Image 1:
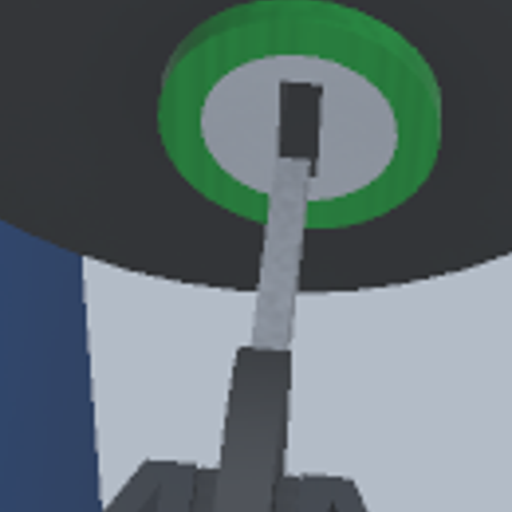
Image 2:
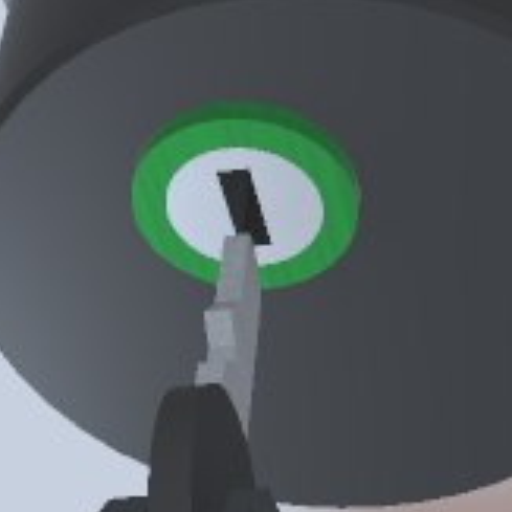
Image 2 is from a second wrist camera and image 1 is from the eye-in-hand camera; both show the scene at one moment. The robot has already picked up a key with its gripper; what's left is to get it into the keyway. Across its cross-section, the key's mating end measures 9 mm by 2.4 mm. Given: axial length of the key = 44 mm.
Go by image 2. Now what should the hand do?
It's lined up and straight, so slide it straight in.
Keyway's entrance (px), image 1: [299, 130]
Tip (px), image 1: [293, 173]
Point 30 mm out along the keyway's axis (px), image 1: [262, 439]
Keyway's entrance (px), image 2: [244, 208]
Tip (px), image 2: [240, 245]
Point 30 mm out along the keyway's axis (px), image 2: [214, 456]
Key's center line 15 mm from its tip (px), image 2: [226, 365]
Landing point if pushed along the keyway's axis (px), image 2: [244, 209]
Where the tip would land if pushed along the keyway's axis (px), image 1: [299, 128]
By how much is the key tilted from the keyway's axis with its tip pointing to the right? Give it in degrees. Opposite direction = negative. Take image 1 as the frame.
0
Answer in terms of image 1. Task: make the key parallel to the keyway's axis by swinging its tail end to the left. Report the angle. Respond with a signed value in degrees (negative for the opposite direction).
0
